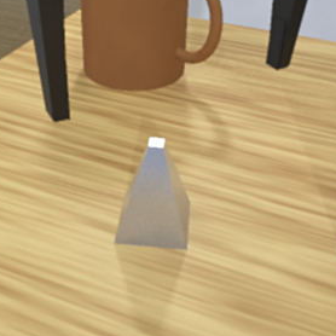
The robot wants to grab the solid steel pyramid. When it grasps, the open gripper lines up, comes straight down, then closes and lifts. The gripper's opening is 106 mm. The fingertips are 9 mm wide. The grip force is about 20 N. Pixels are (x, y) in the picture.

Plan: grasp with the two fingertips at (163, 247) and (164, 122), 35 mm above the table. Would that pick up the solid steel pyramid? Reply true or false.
true
